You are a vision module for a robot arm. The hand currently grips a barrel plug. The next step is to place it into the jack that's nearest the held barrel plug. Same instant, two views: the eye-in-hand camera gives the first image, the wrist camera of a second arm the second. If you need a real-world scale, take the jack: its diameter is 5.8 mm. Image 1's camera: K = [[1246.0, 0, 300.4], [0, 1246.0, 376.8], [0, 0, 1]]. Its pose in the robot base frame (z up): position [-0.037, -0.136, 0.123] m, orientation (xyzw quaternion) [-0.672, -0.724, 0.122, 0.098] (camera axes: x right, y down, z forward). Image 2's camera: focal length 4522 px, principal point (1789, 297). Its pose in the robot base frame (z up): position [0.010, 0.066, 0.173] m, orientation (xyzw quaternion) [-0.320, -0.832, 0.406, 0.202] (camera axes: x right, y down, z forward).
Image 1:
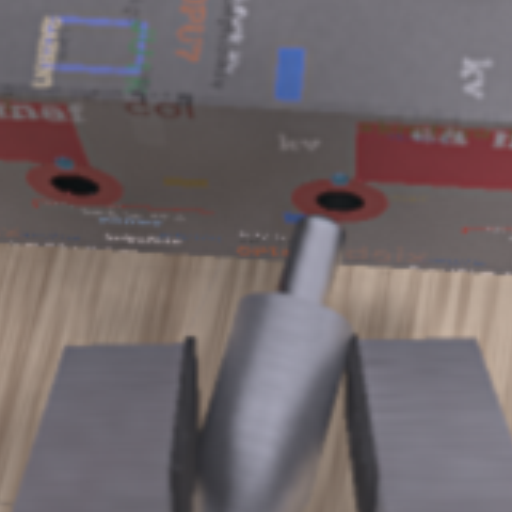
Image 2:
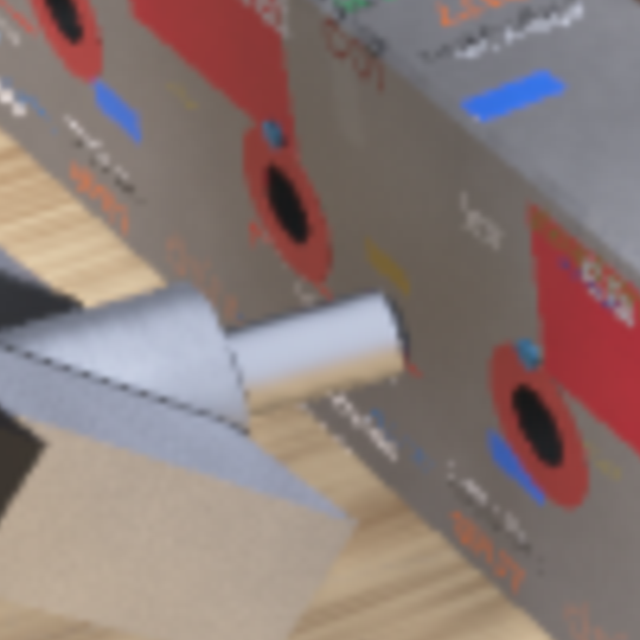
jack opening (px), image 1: (339, 201)
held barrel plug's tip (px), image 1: (322, 223)
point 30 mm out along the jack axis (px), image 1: (320, 455)
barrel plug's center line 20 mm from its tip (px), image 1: (273, 400)
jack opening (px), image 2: (538, 426)
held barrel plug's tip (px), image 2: (398, 327)
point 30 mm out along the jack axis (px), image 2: (88, 623)
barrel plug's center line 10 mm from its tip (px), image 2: (233, 374)
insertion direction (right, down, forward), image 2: [0.71, -0.37, 0.60]
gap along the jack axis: 7.8 mm
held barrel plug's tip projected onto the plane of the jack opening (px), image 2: (512, 280)
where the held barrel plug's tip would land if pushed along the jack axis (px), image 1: (328, 156)
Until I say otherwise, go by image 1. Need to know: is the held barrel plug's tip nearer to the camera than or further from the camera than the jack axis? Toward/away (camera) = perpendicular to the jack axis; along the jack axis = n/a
nearer
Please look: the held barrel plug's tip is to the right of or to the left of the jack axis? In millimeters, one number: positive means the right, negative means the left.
-1.7
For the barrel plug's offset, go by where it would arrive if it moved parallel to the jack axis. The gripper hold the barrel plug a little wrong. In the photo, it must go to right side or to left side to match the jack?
Right side
